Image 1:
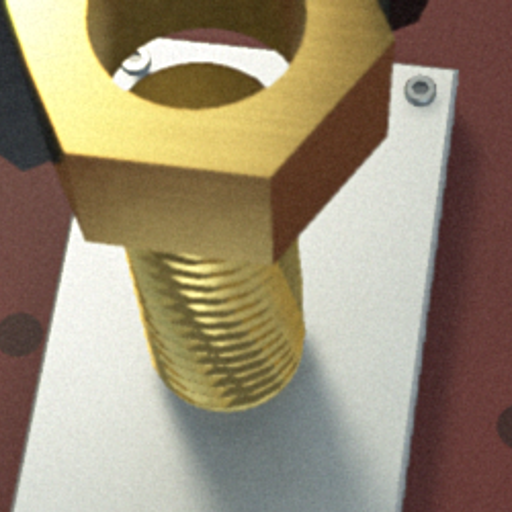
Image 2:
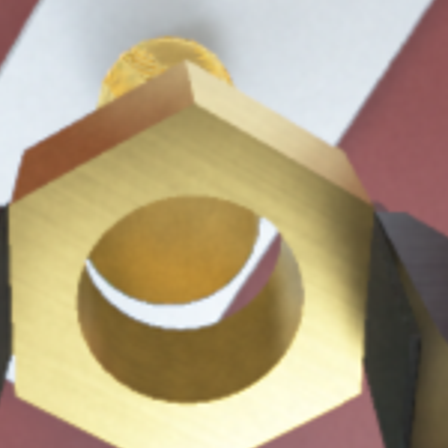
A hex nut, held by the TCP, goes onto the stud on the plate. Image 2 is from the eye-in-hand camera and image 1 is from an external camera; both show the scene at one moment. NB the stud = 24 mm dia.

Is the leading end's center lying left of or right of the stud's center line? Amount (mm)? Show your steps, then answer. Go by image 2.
Leading end at [182, 236], stud at [168, 225]
Gap along the axis ≈ 4.3 mm
Pushed straight on, it lands at [181, 224]
Its miss has a component of 13.1 px right
Scale that way ≈ 7.96 px/mm
Offset = 13.1 / 7.96 = 1.6 mm
=> Right, 1.6 mm

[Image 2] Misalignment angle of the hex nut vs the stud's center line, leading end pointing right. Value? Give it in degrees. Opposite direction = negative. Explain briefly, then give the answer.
Leading end at [182, 236]
20 mm back along its center line: [190, 302]
If it were straight, that would be at [184, 302]
The difference has a component of 6.0 px right
At about 9.28 px/mm, that's 6.0 / 9.28 = 0.6 mm
Its tail end leans asin(0.6 / 20) = 2° that way, so its leading end points left
=> -2
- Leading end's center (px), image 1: [204, 115]
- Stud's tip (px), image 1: [195, 139]
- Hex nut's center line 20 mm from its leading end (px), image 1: [196, 16]
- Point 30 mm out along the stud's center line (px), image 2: [169, 326]
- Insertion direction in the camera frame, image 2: [-0.04, -0.38, 0.93]
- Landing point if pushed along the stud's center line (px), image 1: [207, 133]
